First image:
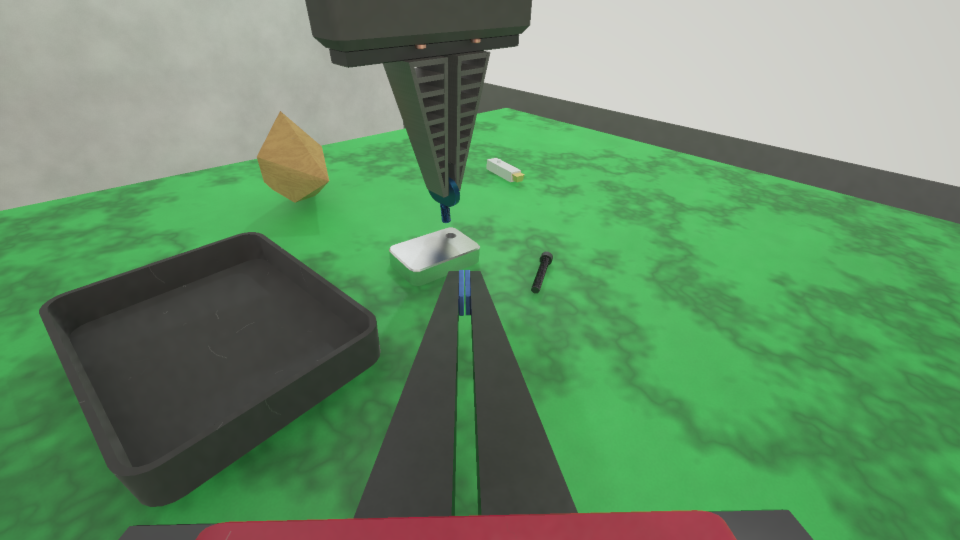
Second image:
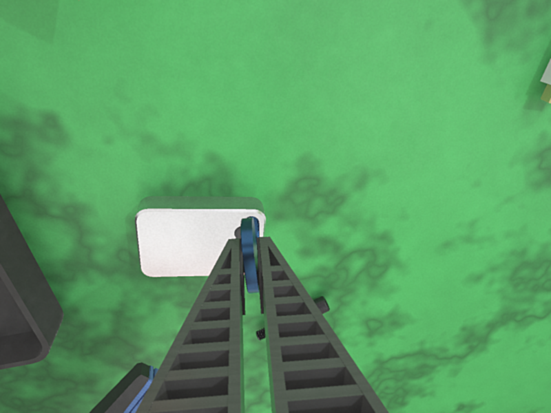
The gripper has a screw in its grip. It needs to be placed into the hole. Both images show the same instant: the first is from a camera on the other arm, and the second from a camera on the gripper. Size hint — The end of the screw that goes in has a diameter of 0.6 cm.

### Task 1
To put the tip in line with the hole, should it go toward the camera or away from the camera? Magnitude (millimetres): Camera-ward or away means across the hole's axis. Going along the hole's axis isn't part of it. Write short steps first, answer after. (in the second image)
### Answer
The second image: tip at (251, 222), hole at (242, 233)
The first image: tip at (446, 221), hole at (450, 235)
Let g be the gap along the axis, d the offset away from the second image's camera, and s the offset to the right in the second image
s ≈ 3.7 mm
In the second image it looks -3.4 mm out along the axis: 0.56 g + 0.83 d - 0.02 s = -3.4
In the first image it looks 9.1 mm out along the axis: 0.87 g - 0.35 d + 0.35 s = 9.1
Solving: g = 5.8 mm, d = -7.9 mm
Final answer: away, 7.9 mm

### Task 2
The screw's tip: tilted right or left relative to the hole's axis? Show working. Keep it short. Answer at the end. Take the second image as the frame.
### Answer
Tip at (251, 222)
30 mm back along its center line: (250, 272)
If it were straight, that would be at (259, 275)
The difference has a component of 9.1 px left
At about 3.31 px/mm, that's 9.1 / 3.31 = 2.7 mm
Its rear end leans asin(2.7 / 30) = 5° that way, so its tip points right
Final answer: right

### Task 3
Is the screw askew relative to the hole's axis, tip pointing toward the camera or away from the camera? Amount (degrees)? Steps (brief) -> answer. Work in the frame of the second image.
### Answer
Tip at (251, 222)
30 mm back along its center line: (250, 272)
If it were straight, that would be at (259, 275)
The difference has a component of 4.2 px toward the camera
At about 2.56 px/mm, that's 4.2 / 2.56 = 1.6 mm
Its rear end leans asin(1.6 / 30) = 3° that way, so its tip points away from the camera
Final answer: away, 3°

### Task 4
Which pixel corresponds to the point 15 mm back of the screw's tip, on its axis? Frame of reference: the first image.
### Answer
(444, 199)

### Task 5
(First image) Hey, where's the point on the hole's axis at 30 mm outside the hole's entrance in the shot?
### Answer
(451, 190)

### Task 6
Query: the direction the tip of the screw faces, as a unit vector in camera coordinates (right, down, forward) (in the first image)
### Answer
[0.05, 0.79, 0.60]

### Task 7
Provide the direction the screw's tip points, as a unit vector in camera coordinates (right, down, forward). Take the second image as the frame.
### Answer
[-0.04, -0.47, 0.88]

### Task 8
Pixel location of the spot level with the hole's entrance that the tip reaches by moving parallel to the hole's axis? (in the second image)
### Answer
(250, 214)

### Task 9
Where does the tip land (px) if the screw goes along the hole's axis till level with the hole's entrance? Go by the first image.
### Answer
(446, 229)

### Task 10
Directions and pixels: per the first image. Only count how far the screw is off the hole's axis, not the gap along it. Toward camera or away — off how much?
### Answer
8.3 mm away from the camera.

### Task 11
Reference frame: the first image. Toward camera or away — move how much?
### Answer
8.3 mm toward the camera.
